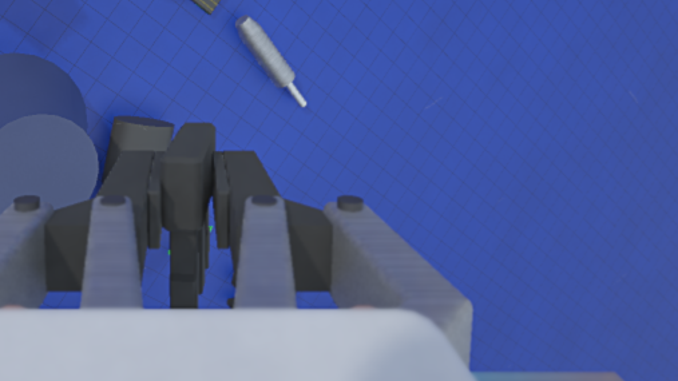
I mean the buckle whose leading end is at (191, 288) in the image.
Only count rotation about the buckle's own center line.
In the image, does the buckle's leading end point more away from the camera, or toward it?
away
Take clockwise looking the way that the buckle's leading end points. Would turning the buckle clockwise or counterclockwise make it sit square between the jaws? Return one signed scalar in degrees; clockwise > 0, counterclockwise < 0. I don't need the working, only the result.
-7
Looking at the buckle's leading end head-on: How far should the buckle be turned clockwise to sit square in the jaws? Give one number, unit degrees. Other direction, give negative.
7
